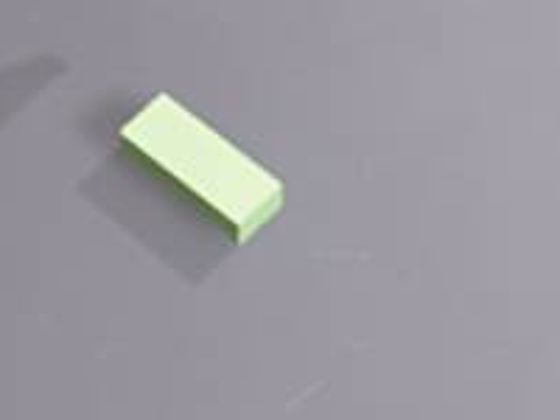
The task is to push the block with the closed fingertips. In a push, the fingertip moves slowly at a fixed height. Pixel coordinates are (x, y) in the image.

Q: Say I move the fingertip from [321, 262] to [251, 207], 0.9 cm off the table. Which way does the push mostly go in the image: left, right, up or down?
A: left

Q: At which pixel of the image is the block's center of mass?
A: [200, 168]

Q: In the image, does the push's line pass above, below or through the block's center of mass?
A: Through it

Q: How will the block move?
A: It slides along with almost no turn.
